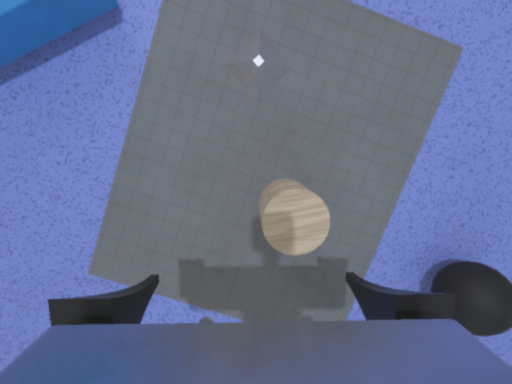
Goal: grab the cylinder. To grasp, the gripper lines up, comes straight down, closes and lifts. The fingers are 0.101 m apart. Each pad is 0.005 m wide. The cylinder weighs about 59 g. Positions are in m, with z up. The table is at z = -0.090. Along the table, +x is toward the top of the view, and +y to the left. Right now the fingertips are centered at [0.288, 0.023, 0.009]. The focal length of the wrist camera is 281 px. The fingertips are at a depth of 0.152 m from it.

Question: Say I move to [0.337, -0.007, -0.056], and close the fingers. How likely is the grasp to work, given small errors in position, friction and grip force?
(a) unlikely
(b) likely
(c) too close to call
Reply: a

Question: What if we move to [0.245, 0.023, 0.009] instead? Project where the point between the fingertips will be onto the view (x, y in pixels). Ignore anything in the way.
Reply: [253, 348]

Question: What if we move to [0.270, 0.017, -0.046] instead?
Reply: [260, 264]

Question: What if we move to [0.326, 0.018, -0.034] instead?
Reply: [259, 193]

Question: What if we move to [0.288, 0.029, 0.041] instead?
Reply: [240, 311]

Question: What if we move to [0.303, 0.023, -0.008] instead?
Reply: [252, 240]

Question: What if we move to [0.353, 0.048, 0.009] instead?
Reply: [203, 154]

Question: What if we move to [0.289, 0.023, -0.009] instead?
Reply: [252, 261]
